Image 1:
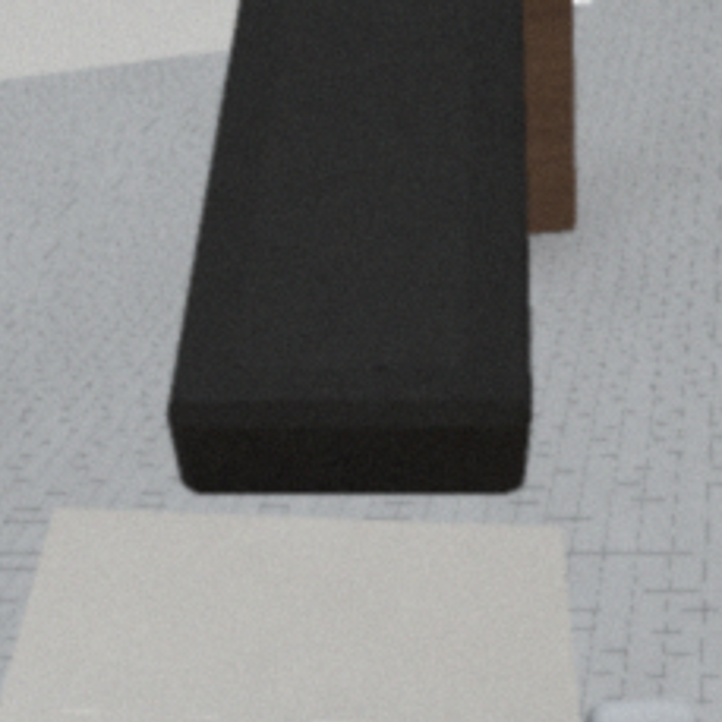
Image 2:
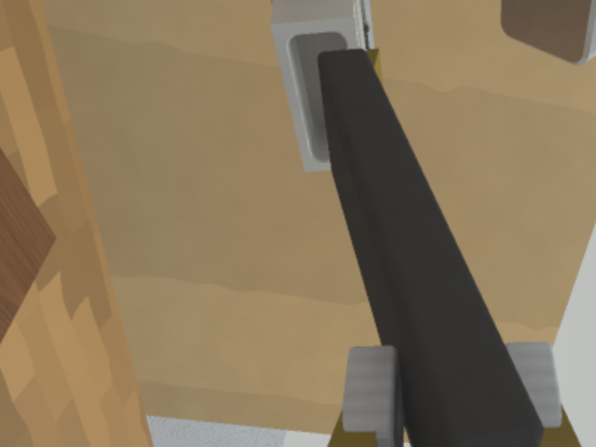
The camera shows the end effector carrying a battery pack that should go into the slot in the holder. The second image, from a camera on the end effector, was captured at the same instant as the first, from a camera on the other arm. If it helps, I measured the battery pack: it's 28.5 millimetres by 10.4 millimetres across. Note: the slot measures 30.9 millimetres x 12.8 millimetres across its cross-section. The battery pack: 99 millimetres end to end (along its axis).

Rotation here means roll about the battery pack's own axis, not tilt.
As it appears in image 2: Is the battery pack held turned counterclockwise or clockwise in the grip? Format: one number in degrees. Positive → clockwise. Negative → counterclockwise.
3.3
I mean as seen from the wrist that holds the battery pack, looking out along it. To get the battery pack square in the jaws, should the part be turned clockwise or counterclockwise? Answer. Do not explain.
counterclockwise
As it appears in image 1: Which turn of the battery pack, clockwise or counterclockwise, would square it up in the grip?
clockwise
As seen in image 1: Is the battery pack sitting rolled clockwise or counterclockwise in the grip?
counterclockwise
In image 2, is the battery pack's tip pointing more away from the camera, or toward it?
away
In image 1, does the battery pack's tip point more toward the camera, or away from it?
toward
